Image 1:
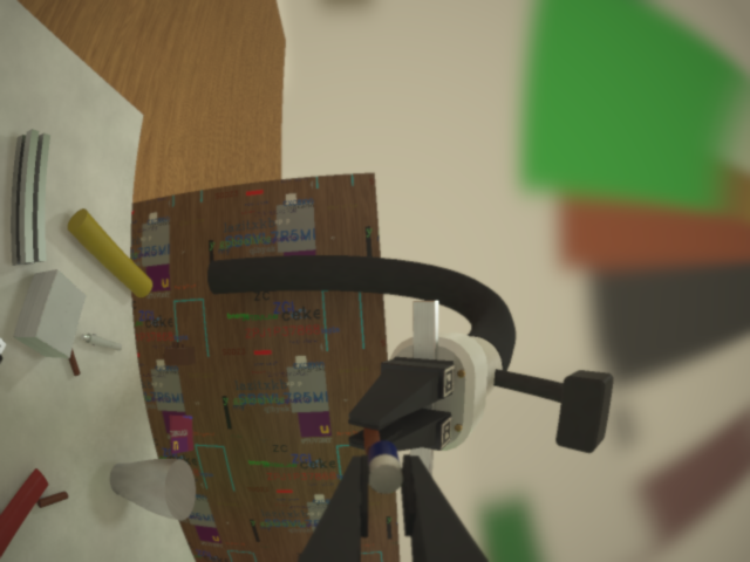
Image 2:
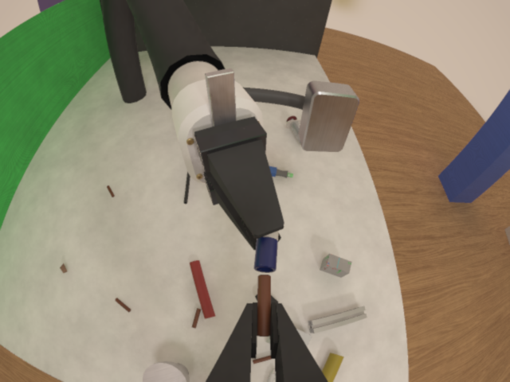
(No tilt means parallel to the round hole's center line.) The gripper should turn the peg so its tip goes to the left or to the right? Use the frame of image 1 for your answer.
So the tip goes to the left.
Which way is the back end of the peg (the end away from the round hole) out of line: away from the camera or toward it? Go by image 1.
Toward it
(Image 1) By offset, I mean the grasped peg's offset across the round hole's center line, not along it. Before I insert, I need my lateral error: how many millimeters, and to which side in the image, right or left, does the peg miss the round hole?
3.7 mm, left
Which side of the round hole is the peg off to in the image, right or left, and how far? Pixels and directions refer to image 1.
Left, 3.7 mm
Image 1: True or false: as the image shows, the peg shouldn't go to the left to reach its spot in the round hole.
True
